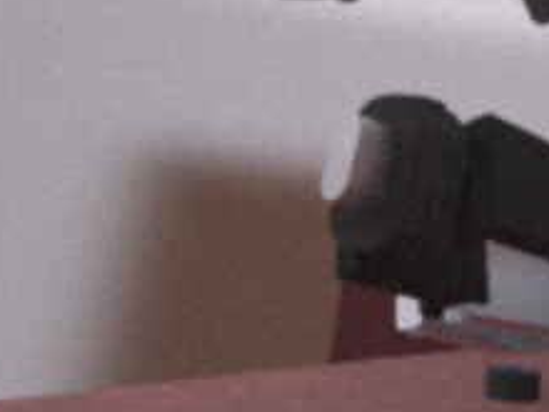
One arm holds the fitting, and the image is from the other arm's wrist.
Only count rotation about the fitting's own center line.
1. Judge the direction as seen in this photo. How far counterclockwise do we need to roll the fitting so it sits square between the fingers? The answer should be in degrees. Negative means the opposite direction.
17
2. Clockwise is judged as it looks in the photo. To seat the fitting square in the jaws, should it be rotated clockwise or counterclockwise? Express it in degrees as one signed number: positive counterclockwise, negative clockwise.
17
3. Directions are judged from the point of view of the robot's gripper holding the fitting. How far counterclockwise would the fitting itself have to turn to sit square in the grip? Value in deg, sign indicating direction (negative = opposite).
-17
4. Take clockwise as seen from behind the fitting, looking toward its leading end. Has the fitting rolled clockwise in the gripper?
no
